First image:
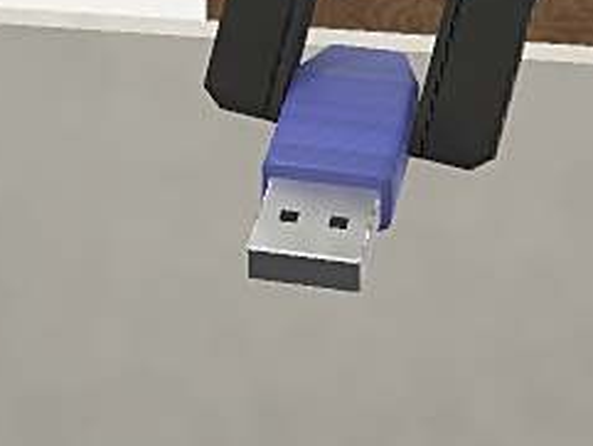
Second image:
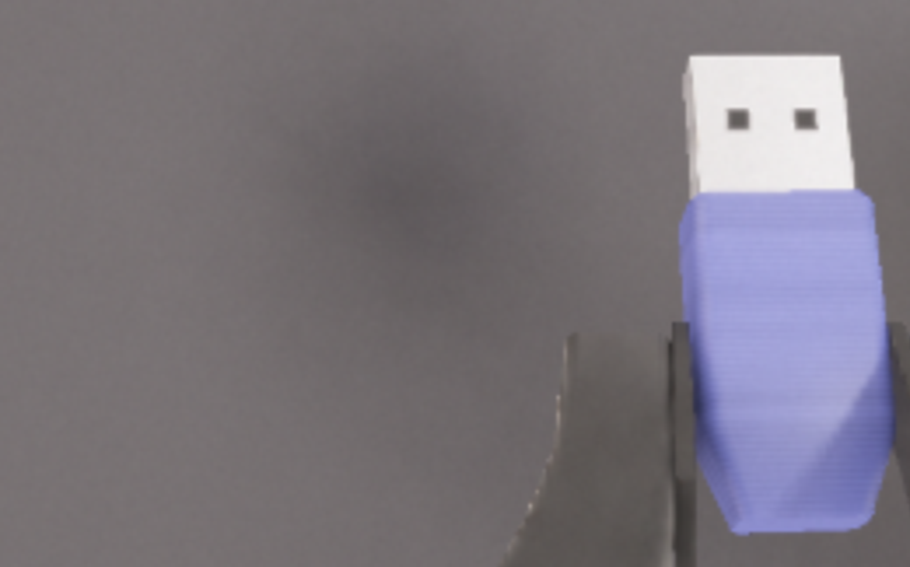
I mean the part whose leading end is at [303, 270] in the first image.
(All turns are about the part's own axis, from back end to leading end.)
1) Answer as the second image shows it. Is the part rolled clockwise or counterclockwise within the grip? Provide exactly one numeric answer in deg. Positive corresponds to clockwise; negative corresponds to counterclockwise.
7
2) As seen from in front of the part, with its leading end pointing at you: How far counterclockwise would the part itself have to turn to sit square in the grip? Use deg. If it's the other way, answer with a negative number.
-7
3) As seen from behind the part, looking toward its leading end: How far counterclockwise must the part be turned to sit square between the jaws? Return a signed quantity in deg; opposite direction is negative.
7
